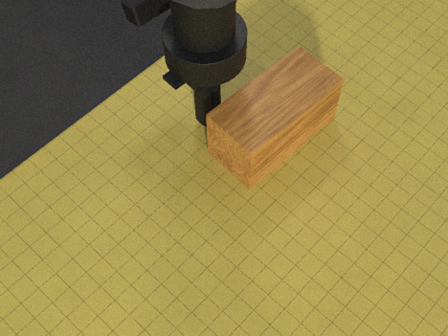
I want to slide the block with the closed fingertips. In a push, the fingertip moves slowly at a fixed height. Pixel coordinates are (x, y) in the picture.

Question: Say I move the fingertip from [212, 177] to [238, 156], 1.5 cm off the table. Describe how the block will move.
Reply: It slides along with almost no turn.
